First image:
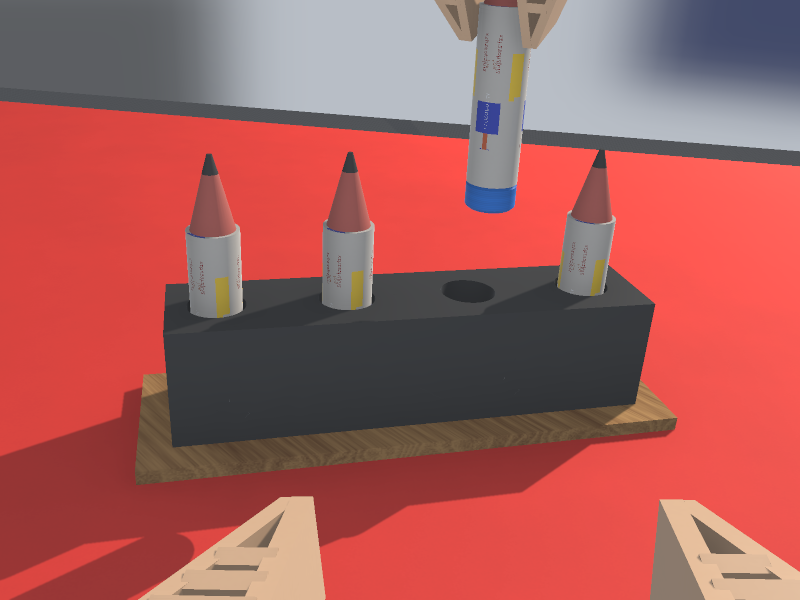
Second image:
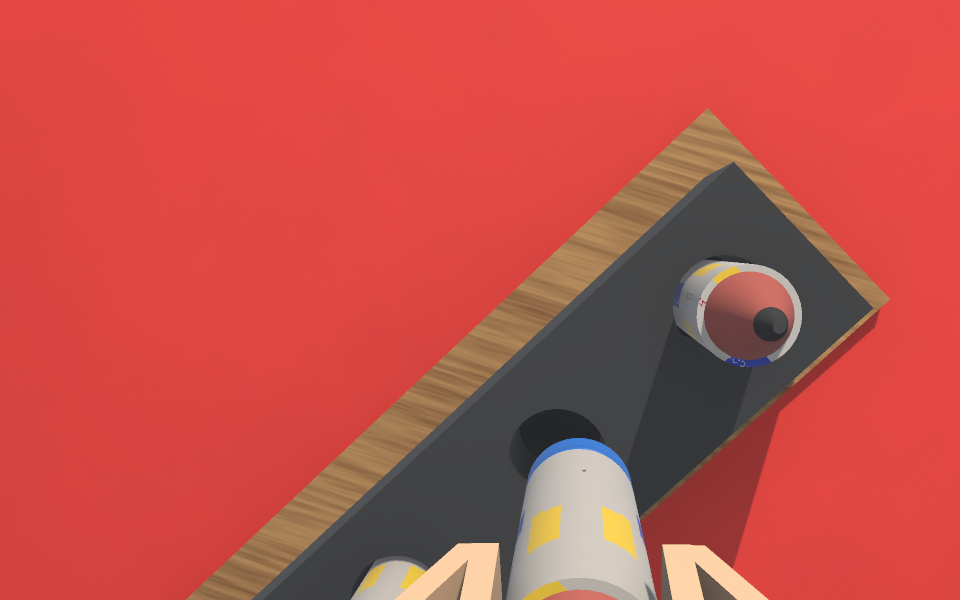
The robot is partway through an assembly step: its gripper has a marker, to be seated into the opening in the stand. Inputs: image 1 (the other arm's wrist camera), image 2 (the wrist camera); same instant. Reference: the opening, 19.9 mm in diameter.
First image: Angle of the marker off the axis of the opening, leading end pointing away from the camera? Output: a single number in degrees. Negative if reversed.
1

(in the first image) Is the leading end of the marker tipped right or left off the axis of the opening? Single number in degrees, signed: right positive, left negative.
1

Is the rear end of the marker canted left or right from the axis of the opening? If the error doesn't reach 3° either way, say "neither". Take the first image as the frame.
neither

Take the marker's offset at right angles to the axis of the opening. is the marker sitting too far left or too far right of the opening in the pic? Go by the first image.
too far right

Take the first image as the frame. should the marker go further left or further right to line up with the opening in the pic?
further left
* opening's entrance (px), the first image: [468, 291]
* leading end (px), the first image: [489, 205]
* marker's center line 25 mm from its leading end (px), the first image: [495, 134]
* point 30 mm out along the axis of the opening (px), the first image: [475, 212]
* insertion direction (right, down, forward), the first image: [-0.05, 0.91, 0.42]
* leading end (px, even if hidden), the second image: [579, 488]
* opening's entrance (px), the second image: [557, 458]
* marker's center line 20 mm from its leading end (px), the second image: [579, 524]
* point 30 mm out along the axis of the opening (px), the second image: [554, 495]
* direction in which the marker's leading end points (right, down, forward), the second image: [0.09, -0.08, 0.99]
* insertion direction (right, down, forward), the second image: [0.09, -0.05, 0.99]
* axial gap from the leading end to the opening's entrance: 32.7 mm
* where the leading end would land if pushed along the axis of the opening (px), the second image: [578, 448]
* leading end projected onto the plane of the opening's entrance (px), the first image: [480, 291]
